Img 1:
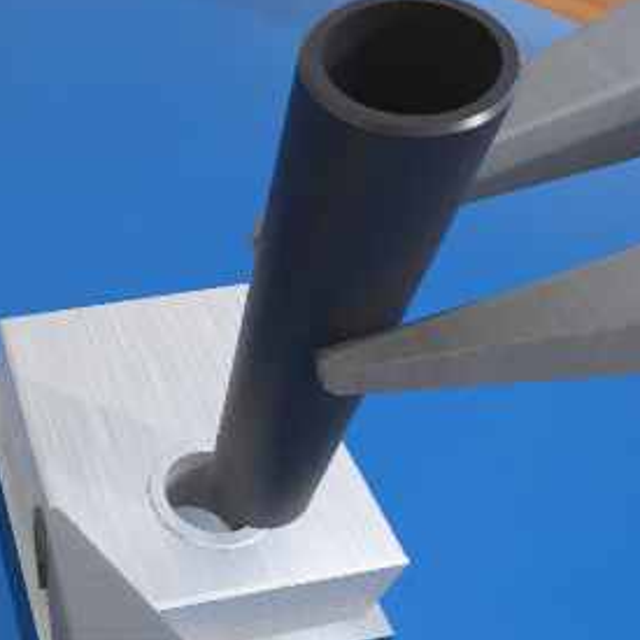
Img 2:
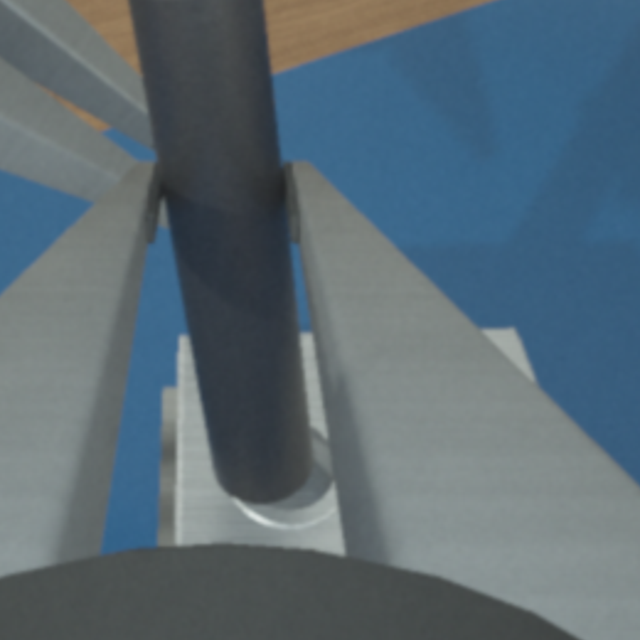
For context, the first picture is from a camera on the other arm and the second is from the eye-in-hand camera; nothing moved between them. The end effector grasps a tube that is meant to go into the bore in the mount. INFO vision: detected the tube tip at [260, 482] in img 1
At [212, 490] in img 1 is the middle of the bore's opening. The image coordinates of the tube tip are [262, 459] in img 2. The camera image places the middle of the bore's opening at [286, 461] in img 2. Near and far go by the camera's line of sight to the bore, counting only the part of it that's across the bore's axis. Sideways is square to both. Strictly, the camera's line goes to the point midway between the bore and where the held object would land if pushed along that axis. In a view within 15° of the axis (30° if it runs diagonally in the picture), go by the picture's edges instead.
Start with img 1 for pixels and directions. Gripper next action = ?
Swing the tube's top 3° to the right and 11° away from the viewer, pivoting on its tip. Shift the tube 9 mm to the left and 1 mm away from the viewer. Then guide it straight in.
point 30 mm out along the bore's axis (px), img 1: [242, 415]
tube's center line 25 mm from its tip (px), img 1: [278, 431]
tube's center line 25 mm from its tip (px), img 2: [250, 373]
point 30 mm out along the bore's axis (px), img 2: [292, 381]
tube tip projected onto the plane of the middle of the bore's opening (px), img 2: [261, 488]
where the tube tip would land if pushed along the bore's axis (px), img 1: [247, 508]
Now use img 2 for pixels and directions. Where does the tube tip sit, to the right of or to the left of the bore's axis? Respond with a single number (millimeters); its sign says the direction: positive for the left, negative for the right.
5
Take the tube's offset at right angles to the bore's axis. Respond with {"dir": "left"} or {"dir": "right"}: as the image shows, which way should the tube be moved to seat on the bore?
{"dir": "right"}
